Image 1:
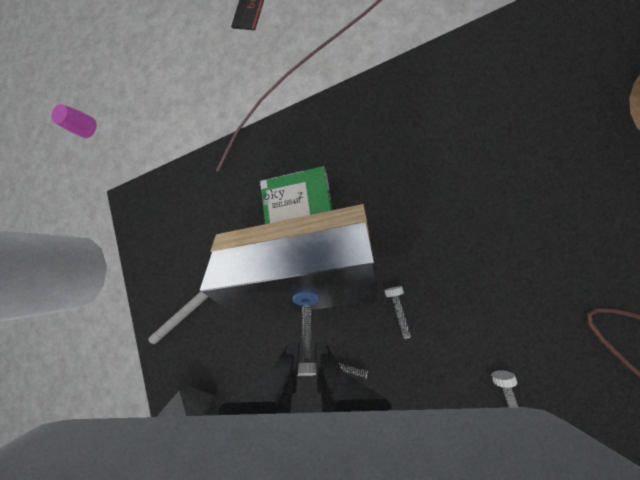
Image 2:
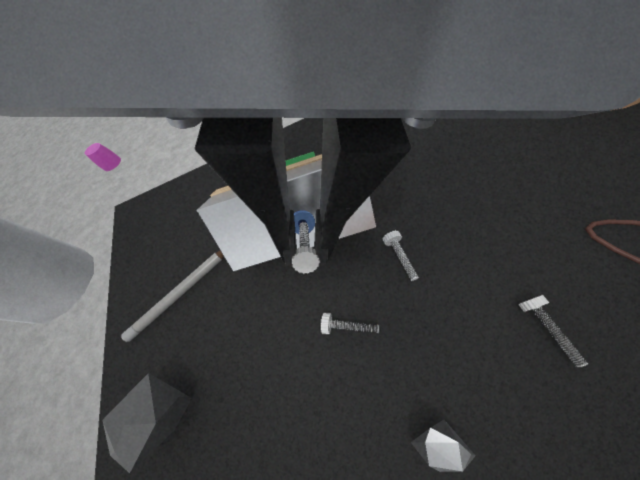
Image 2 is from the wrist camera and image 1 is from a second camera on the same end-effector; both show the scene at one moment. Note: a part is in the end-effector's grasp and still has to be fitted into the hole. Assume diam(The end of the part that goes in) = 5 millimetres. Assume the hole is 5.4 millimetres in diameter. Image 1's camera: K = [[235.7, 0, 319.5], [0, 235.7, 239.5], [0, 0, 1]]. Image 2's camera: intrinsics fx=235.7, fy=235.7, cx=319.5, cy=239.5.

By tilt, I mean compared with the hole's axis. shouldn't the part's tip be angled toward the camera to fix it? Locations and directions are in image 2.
no
